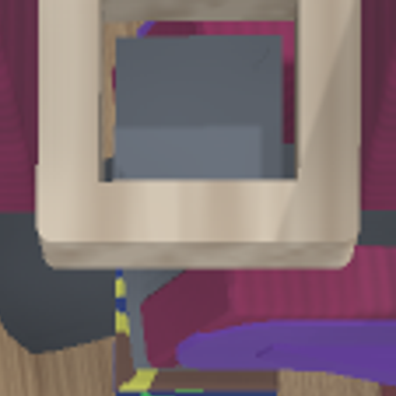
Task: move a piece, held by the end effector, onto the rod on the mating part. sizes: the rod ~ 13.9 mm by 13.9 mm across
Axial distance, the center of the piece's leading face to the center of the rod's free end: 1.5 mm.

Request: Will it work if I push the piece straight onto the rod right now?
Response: Yes. It's lined up and straight, so push it straight on.
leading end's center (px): [198, 116]
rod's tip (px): [198, 119]
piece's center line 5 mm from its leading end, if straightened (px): [198, 87]
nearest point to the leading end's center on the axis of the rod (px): [198, 110]
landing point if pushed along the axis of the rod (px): [198, 125]
